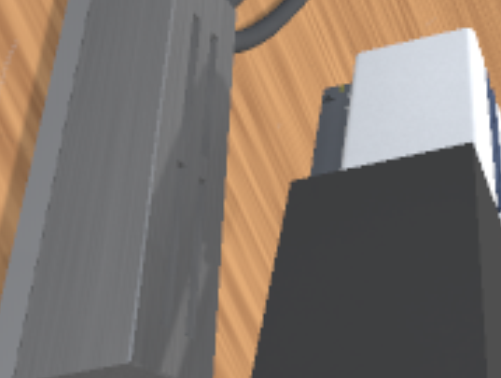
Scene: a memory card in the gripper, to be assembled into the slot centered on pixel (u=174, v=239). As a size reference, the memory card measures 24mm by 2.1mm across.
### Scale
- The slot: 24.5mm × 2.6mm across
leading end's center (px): [318, 133]
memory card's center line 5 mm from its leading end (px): [343, 128]
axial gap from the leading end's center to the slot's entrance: 1.35 cm
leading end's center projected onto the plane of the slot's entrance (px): [251, 148]
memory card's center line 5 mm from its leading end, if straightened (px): [343, 128]
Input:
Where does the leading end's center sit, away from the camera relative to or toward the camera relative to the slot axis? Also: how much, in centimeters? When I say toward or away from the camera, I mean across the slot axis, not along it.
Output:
away, 3.30 cm
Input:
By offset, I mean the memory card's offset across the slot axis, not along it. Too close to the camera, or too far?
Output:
Too far.
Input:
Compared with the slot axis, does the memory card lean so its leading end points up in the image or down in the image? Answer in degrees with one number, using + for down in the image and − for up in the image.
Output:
-1.3
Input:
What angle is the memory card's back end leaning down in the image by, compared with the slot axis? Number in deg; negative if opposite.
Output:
1.3
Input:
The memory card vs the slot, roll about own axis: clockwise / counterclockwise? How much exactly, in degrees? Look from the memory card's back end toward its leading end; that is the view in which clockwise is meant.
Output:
clockwise, 20.9 degrees
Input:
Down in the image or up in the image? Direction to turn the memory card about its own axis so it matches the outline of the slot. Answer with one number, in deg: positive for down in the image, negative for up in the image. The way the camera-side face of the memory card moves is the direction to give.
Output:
20.9
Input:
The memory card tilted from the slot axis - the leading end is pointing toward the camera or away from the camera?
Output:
toward
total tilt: 2.7 degrees
